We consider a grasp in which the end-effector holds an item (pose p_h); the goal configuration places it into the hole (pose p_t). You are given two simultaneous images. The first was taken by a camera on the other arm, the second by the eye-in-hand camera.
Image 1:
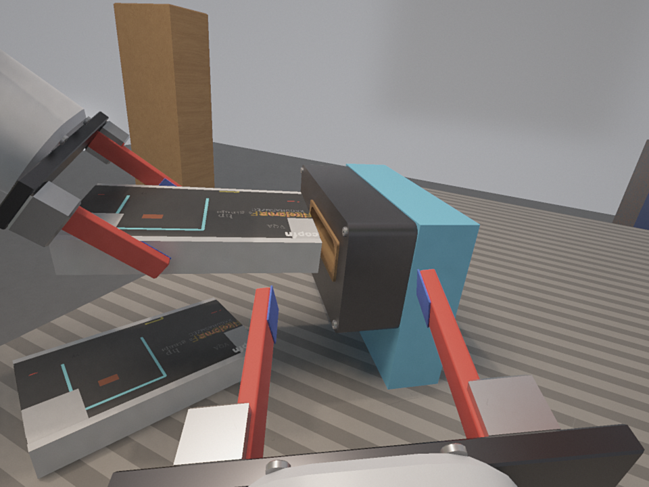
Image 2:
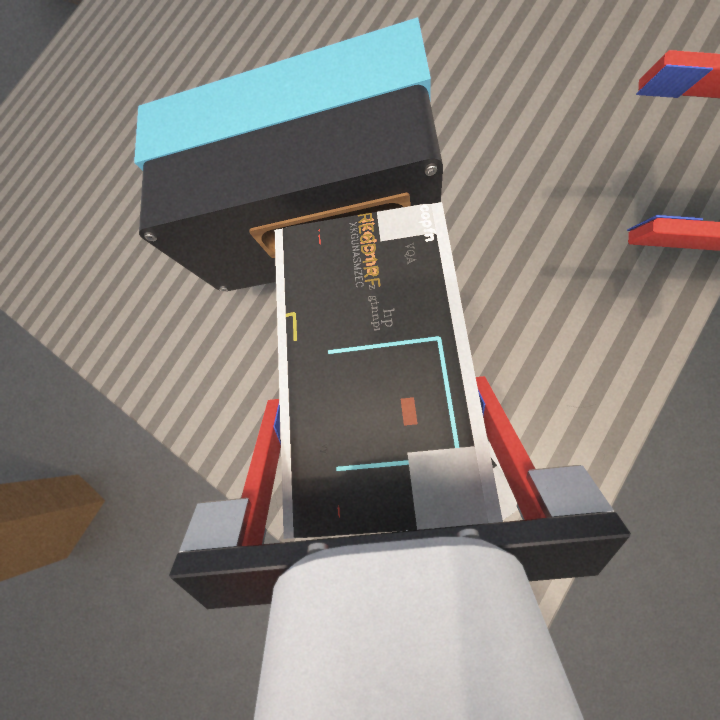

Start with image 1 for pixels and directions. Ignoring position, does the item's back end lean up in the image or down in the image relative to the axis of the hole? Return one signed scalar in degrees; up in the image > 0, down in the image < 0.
2
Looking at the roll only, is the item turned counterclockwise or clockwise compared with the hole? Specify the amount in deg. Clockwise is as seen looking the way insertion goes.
clockwise, 4°
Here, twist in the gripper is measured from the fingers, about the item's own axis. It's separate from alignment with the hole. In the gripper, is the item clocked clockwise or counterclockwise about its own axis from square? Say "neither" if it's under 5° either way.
neither
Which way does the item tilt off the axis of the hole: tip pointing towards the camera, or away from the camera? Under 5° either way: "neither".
neither
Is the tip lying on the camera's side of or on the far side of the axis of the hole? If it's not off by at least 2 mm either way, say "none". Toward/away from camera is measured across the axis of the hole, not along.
camera's side
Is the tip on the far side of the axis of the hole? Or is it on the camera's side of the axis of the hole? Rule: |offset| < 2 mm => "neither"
camera's side
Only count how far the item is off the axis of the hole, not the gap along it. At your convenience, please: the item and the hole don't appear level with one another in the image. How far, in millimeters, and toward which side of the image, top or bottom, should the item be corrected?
Toward the bottom, 6 mm
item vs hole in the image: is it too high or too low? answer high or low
high
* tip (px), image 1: [308, 227]
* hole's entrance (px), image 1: [320, 236]
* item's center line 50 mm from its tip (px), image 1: [227, 225]
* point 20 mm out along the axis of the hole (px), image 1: [292, 236]
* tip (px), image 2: [357, 230]
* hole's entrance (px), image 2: [332, 230]
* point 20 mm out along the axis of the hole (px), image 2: [336, 263]
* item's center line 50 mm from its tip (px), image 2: [368, 327]
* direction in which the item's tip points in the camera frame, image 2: [-0.09, -0.96, 0.26]
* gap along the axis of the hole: 12 mm
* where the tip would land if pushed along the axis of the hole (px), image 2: [355, 208]
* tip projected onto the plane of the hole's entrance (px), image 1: [326, 227]
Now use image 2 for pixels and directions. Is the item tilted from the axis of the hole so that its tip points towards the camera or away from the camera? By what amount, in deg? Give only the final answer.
away, 1°
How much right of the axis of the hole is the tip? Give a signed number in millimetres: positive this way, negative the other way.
13
